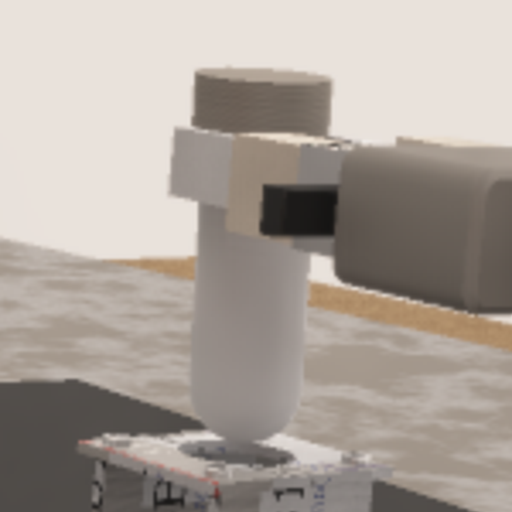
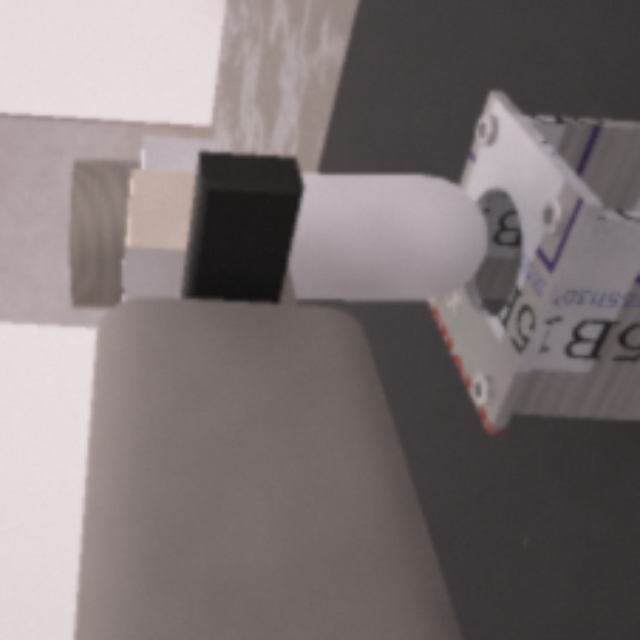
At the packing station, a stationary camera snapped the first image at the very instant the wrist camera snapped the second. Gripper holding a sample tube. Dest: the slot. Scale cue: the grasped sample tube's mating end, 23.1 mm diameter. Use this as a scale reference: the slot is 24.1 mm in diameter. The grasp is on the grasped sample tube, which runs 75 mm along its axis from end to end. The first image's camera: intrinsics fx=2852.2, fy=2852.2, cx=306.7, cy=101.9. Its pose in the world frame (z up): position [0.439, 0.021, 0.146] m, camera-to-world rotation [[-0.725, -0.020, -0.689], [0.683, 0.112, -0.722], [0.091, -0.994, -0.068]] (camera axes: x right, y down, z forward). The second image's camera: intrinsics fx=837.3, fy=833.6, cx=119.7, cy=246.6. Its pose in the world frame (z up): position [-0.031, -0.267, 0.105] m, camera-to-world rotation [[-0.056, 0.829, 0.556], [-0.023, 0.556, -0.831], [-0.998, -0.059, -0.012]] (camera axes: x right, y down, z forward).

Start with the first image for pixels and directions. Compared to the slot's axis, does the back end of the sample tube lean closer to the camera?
Yes
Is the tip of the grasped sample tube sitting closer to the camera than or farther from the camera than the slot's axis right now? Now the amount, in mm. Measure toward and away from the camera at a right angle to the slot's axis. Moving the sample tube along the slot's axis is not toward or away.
Farther, 2.3 mm
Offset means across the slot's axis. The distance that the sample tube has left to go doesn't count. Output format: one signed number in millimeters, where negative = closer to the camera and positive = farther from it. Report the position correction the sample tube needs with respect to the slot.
-2.3
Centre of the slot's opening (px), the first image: (237, 452)
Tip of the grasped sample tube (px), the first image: (242, 441)
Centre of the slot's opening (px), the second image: (489, 252)
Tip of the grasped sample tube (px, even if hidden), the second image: (480, 238)
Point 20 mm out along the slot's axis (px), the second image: (381, 246)
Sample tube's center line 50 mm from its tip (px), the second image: (208, 235)
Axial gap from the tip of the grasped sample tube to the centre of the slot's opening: 2.0 mm
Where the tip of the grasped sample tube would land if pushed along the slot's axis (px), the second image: (491, 239)
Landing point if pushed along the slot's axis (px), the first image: (241, 451)
